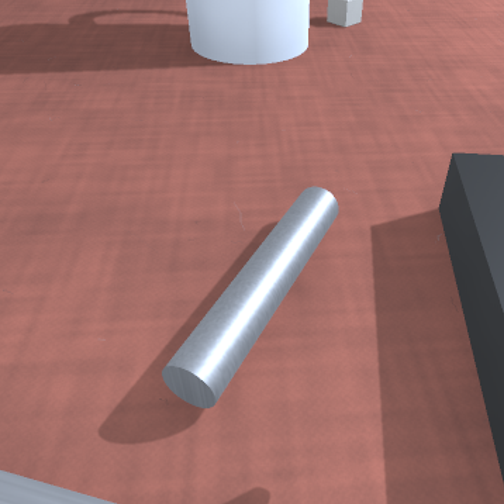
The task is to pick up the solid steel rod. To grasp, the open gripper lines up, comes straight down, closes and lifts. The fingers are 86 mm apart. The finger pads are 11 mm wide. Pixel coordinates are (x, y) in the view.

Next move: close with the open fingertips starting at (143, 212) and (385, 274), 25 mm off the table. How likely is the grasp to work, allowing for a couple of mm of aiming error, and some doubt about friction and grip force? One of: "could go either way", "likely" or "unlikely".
unlikely
